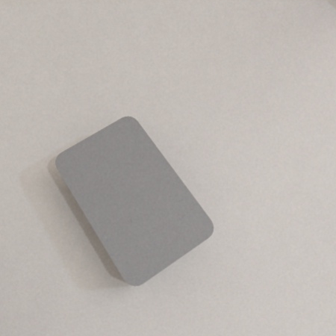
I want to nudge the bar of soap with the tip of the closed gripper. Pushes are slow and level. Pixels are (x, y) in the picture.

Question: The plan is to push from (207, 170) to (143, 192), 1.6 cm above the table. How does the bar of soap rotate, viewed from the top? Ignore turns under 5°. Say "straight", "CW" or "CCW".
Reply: straight
